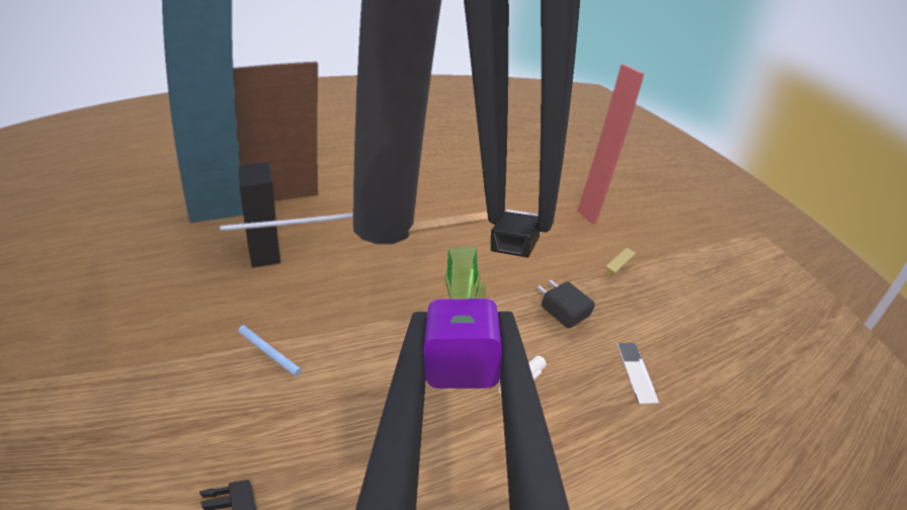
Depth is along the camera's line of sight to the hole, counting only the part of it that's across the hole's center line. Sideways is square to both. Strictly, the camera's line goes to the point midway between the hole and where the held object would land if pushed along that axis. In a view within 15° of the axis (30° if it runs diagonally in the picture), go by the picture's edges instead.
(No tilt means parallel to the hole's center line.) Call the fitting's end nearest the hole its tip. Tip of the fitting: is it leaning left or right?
Left.
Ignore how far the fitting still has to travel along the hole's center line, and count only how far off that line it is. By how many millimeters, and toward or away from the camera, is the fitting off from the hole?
15.8 mm away from the camera.
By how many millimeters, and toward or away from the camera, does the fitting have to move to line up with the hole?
15.8 mm toward the camera.
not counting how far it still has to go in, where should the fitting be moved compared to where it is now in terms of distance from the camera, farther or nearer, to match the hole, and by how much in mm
nearer, 15.8 mm
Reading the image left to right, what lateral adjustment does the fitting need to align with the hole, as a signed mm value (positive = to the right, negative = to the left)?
+13.6 mm
